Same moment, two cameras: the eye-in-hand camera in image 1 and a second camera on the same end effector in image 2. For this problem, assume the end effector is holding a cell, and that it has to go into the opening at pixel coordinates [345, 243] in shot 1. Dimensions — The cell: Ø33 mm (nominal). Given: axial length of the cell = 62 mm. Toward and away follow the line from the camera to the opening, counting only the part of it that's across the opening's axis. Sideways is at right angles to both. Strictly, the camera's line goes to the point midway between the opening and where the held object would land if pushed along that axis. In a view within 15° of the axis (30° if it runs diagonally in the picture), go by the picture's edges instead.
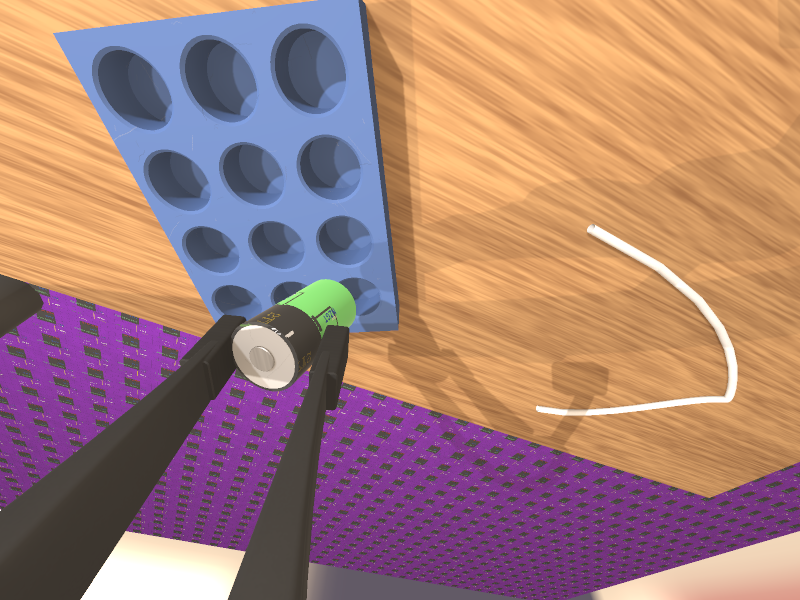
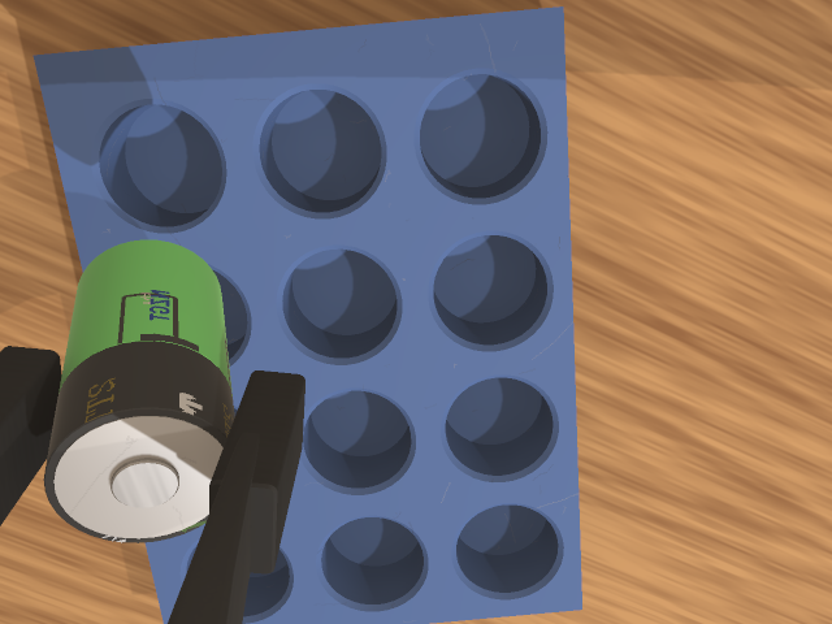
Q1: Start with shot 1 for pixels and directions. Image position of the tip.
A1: (330, 306)
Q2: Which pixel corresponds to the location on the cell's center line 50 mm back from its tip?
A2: (278, 345)
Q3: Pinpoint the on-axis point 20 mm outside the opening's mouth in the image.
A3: (339, 258)
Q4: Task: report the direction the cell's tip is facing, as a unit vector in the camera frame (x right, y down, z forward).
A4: [0.26, -0.34, 0.90]
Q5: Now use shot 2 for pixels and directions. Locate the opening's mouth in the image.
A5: (188, 320)
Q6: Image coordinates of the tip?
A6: (151, 299)
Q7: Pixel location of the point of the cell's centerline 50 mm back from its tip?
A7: (146, 439)
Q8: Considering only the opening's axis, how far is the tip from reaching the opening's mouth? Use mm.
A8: 42.0 mm
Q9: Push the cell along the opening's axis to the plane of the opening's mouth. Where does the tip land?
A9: (195, 258)
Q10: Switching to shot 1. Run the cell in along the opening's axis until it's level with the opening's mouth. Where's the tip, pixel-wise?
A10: (342, 268)
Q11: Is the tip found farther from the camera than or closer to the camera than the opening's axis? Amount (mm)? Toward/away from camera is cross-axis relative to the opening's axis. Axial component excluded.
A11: Farther, 19.3 mm
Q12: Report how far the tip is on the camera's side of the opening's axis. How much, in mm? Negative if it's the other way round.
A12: -19.3
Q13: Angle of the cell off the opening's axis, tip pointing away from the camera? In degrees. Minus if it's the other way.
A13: 10
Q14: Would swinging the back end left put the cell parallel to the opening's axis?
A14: No
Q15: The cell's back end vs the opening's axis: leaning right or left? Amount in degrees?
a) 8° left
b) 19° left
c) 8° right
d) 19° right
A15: b
